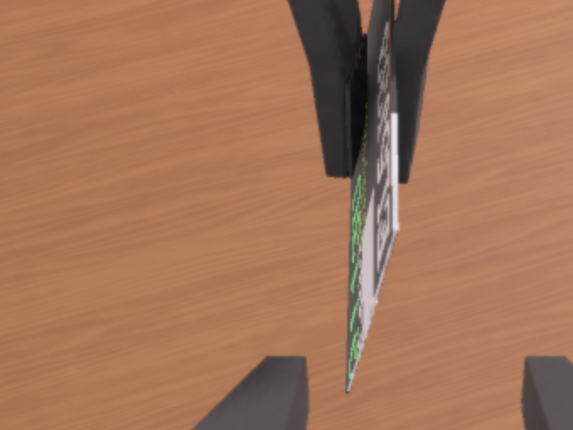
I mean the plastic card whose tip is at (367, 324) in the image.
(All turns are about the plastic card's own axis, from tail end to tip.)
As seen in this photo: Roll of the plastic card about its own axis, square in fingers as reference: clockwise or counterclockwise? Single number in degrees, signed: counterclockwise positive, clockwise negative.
-11.4

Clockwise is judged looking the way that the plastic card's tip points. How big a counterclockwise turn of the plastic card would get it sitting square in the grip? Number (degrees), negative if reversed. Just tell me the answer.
-11.4
